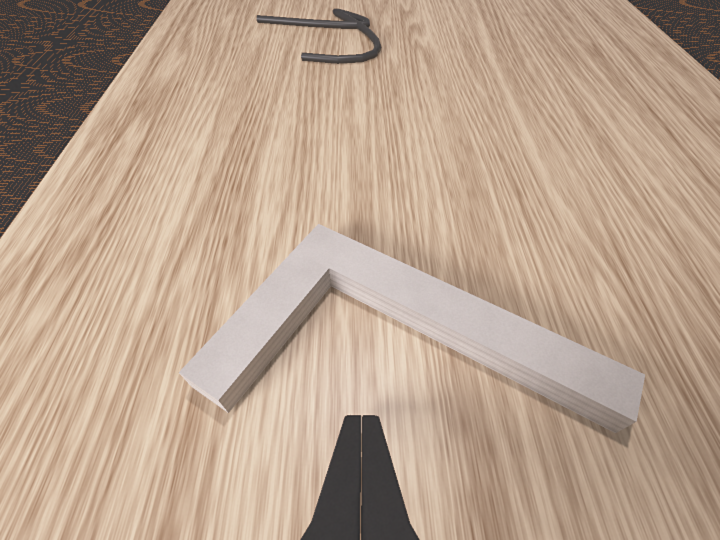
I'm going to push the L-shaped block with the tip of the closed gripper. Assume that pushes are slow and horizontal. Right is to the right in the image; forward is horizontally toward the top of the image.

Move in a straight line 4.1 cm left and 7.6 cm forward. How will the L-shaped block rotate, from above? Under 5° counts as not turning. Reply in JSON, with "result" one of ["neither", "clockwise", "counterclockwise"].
{"result": "clockwise"}

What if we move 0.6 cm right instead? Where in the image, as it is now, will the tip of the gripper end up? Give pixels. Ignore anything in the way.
(375, 421)

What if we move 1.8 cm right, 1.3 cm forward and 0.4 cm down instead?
(403, 392)
